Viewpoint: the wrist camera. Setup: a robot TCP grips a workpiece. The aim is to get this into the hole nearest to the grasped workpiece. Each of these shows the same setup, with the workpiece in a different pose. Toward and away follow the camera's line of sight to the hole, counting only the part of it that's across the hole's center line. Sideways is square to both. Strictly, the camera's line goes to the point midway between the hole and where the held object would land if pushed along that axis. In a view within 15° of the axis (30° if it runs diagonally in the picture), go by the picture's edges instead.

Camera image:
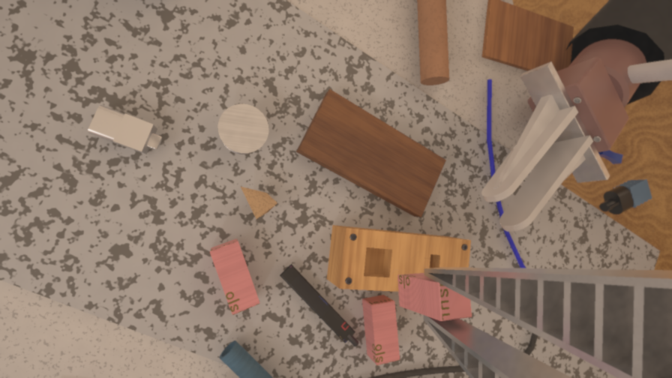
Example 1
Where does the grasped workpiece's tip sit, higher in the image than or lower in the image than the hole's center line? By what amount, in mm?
Lower, 6.9 mm
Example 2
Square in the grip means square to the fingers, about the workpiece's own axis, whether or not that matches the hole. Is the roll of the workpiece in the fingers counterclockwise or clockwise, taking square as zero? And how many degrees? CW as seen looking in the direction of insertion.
0°
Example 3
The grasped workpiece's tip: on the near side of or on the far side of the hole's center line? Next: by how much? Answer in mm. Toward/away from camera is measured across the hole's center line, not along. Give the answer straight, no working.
Far side, 12.8 mm
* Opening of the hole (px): (378,262)
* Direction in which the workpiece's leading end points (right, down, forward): [-0.31, 0.13, 0.94]

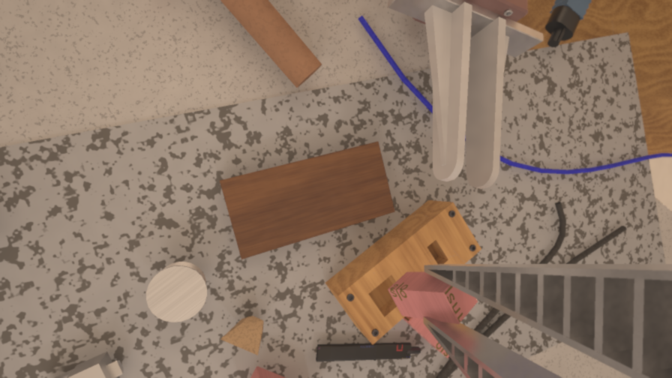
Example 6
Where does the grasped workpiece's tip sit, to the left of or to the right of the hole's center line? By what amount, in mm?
Right, 3.7 mm
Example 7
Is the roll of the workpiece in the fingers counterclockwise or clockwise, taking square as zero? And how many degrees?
Counterclockwise, 27°
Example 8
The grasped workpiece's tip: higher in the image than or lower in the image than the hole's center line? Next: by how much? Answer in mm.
Higher, 5.5 mm
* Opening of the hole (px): (387,295)
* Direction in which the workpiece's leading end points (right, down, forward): [-0.51, 0.19, 0.84]

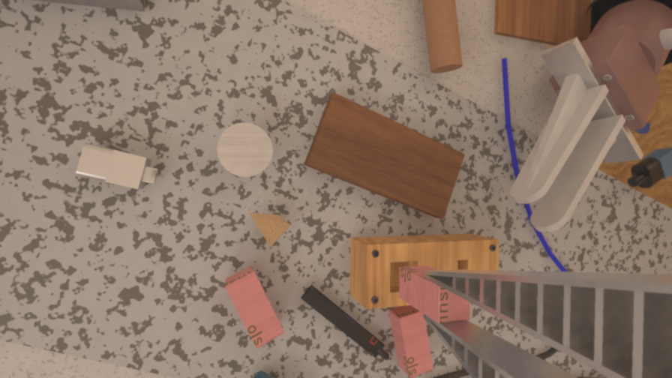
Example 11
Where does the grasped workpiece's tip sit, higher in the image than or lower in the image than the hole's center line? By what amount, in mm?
0.0 mm
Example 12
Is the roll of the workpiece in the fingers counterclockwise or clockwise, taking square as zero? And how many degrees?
0°
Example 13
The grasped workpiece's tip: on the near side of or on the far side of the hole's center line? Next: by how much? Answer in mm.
0.0 mm
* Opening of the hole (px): (403,276)
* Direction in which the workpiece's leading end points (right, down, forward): [-0.29, -0.02, 0.96]

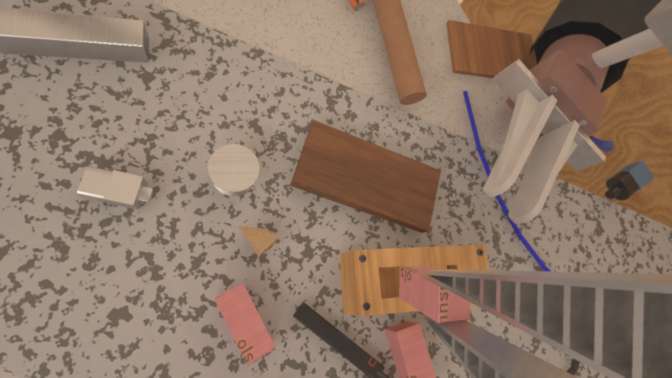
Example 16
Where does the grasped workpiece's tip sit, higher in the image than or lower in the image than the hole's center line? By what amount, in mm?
Higher, 0.3 mm
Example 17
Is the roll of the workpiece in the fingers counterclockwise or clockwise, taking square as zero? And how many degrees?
0°
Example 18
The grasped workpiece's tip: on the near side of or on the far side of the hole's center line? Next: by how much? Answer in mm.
Far side, 6.2 mm
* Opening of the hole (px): (393,282)
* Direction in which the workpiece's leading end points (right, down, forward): [-0.29, -0.02, 0.96]

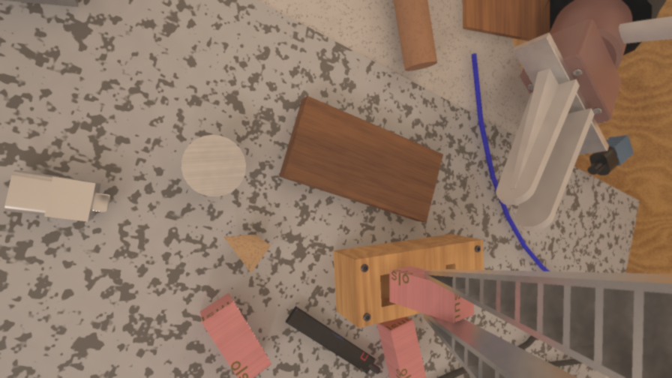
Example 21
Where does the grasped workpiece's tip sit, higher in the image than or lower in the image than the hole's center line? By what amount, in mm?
Higher, 4.1 mm
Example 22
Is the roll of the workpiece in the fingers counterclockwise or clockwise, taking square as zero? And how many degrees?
0°
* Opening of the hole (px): (394,288)
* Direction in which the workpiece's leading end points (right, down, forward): [-0.62, -0.01, 0.78]

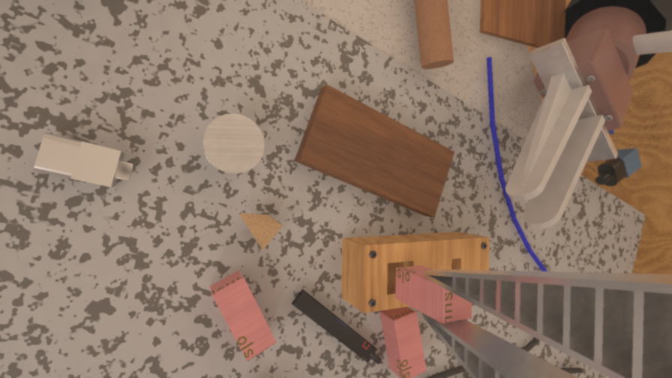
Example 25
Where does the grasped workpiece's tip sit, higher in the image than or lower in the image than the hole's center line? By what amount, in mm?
Lower, 0.5 mm
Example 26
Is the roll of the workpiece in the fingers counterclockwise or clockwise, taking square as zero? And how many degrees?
0°
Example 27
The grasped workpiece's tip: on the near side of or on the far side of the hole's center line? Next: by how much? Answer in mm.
Far side, 2.5 mm
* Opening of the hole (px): (400,277)
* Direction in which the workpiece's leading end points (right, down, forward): [-0.40, -0.02, 0.92]
